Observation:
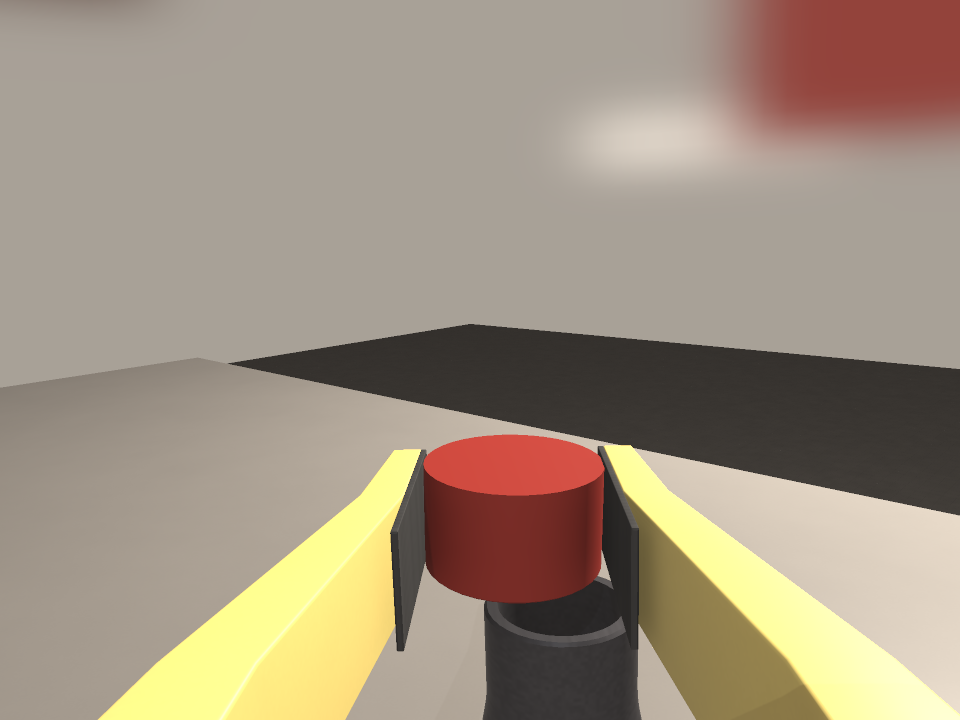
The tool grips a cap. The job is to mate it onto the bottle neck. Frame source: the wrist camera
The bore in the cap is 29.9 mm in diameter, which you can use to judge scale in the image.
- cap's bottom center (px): x=512, y=559
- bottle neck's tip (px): x=560, y=602
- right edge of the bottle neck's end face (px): x=634, y=603
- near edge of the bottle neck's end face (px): x=563, y=642
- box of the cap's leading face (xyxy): [425, 523, 600, 604]
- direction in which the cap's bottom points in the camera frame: [0.00, 0.98, 0.20]
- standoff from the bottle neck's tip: 9 mm
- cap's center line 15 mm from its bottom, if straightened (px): x=510, y=483
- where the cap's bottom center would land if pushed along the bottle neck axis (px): x=514, y=605
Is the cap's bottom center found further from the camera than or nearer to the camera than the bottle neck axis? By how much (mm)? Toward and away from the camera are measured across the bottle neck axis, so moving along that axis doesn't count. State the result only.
nearer, 1 mm
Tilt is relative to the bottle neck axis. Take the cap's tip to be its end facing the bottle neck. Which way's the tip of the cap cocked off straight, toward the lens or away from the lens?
Away
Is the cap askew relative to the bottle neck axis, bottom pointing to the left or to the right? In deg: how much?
left, 2°
